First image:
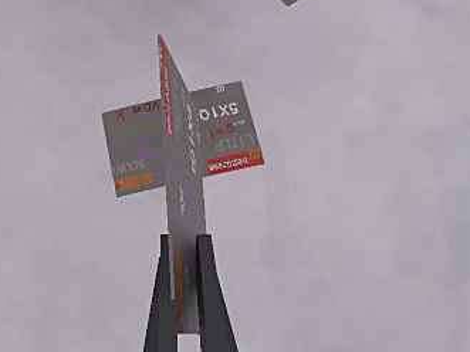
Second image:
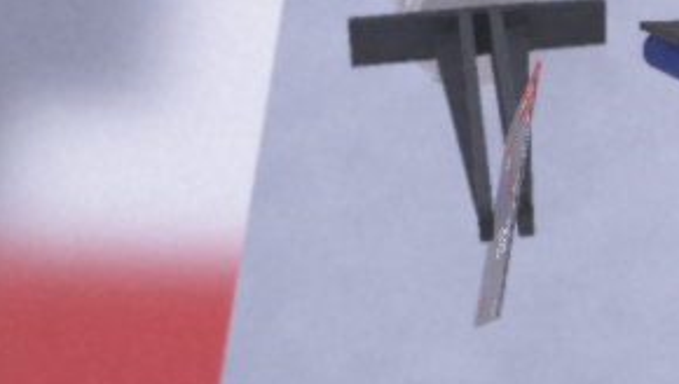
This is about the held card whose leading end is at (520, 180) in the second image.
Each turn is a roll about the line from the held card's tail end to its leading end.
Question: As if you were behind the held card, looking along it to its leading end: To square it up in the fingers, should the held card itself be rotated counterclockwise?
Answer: No
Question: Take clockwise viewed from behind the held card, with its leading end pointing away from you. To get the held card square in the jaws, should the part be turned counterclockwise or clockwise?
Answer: Clockwise
